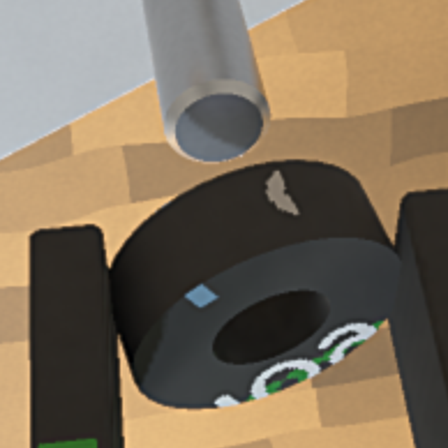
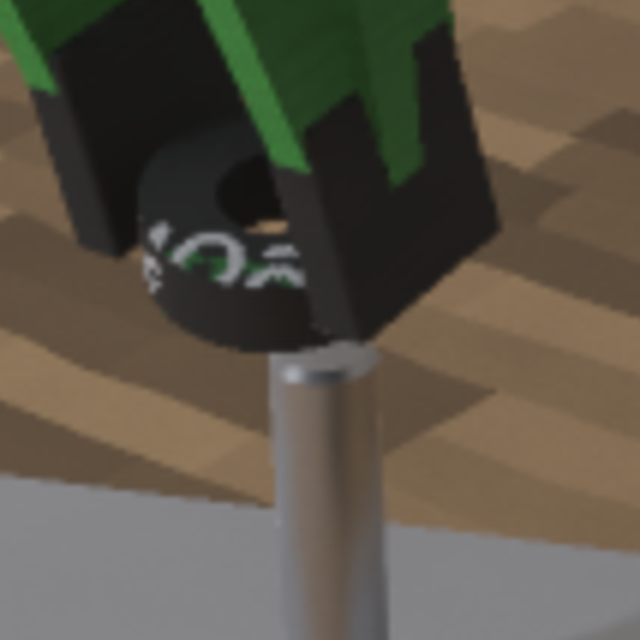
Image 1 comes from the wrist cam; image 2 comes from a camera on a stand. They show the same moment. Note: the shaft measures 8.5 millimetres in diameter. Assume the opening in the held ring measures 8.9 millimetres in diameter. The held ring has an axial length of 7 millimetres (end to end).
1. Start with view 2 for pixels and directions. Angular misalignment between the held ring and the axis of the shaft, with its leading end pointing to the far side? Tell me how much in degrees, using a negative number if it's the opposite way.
16
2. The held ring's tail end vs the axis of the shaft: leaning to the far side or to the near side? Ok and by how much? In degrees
Near side, 16°
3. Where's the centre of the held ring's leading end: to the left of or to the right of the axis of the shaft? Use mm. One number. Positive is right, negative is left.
-2.8
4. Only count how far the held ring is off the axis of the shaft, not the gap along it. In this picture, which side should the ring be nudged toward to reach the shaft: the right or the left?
It should be nudged toward the right.
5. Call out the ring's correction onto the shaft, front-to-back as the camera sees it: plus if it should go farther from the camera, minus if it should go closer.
+2.6 mm
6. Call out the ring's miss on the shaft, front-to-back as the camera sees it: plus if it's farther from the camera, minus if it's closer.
-2.6 mm
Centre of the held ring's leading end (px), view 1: [237, 247]
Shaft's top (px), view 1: [219, 128]
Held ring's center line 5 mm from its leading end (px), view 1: [261, 304]
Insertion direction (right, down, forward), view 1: [-0.16, -0.55, 0.82]
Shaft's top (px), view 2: [323, 349]
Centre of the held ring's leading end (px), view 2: [281, 261]
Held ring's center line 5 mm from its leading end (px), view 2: [277, 211]
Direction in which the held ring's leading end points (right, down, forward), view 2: [0.01, 0.80, 0.60]
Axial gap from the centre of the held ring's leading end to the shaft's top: 9.0 mm
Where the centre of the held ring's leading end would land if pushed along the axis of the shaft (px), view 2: [286, 367]
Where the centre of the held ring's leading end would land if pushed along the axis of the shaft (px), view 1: [219, 165]
